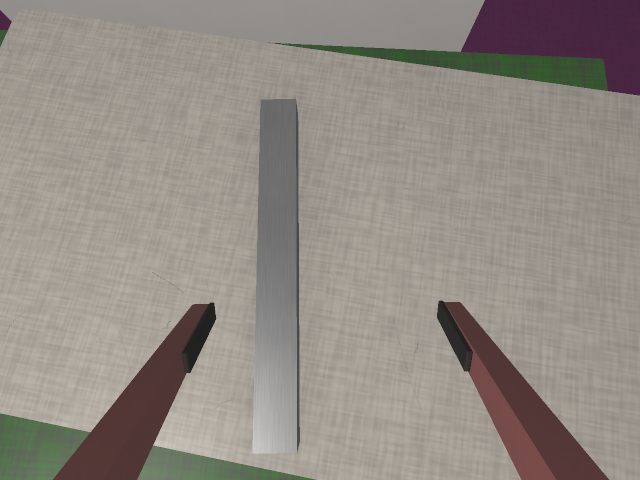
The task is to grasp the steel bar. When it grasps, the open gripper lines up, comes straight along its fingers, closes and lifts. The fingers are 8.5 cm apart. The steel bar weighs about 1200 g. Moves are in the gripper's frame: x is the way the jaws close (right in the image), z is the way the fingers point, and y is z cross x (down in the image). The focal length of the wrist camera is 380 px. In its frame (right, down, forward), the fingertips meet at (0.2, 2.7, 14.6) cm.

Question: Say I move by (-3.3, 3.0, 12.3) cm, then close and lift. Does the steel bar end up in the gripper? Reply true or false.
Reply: true

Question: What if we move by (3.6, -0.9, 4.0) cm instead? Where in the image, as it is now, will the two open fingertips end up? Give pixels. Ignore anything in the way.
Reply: (311, 249) and (491, 247)

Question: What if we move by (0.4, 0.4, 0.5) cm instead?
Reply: (230, 313) and (444, 311)
